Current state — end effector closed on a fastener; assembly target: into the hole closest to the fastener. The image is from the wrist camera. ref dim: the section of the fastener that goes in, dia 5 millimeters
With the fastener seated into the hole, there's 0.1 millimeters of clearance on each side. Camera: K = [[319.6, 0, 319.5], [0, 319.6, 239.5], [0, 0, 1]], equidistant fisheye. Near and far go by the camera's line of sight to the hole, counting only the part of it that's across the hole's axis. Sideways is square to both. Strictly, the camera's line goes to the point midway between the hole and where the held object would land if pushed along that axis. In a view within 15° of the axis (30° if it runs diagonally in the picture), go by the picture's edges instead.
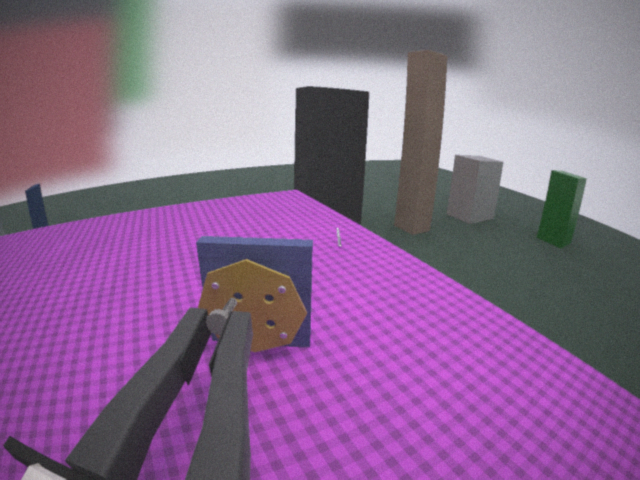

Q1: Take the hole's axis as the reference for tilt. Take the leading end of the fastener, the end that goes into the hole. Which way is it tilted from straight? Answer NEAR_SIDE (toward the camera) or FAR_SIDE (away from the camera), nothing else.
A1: FAR_SIDE
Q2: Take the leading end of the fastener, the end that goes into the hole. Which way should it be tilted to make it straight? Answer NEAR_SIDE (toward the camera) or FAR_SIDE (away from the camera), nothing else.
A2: NEAR_SIDE
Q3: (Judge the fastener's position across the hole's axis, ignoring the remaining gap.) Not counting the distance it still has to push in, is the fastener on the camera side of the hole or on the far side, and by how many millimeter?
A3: On the far side, 2 mm.
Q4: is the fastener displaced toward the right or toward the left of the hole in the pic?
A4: toward the left
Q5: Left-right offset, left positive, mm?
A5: 1 mm
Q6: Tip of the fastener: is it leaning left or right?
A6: Right.
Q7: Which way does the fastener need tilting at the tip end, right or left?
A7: Left
